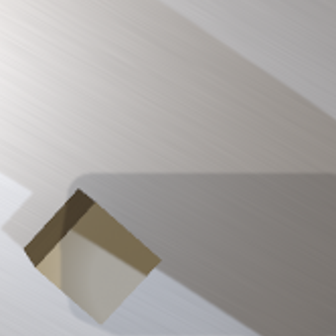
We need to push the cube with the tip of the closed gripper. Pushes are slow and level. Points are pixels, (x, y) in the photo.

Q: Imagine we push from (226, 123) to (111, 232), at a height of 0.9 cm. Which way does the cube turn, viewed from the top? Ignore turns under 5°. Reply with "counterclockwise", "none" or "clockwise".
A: none
